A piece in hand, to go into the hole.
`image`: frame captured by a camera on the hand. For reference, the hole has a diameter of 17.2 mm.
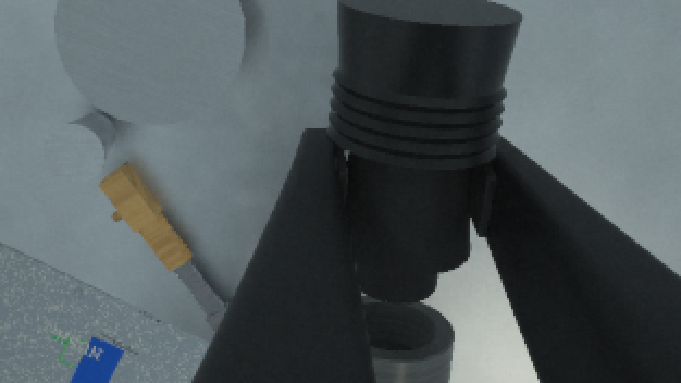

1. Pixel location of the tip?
[392, 281]

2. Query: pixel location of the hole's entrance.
[390, 325]

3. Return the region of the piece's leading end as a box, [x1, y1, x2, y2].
[351, 262, 434, 303]

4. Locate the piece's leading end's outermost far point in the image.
[394, 262]

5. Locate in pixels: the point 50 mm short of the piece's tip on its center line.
[426, 21]

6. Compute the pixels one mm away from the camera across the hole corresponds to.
2.8

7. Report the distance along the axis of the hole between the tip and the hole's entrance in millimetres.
6 mm

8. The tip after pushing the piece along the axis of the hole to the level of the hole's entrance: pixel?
[390, 310]

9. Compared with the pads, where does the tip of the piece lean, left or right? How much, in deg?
left, 2 degrees

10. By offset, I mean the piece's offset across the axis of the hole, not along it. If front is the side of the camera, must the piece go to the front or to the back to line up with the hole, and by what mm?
To the front, 5 mm.

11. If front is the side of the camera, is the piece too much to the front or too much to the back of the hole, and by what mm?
Too much to the back, 5 mm.

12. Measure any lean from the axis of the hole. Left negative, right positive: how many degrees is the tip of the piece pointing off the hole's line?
-2°

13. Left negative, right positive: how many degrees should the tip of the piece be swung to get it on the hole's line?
2°
